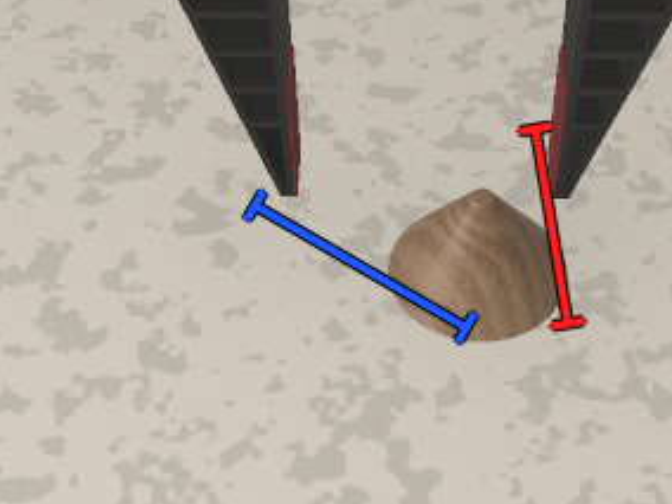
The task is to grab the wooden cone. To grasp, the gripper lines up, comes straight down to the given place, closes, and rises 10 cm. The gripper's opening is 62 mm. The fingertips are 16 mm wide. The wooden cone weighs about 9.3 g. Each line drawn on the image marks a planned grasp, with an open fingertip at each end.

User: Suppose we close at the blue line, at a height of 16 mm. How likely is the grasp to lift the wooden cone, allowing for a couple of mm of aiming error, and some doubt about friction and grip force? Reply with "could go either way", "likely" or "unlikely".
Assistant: unlikely
